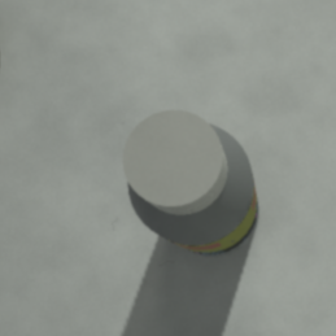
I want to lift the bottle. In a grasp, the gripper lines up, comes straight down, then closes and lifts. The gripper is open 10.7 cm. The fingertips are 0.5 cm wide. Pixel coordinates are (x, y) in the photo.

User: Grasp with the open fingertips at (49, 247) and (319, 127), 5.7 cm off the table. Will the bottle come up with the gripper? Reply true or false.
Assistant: true
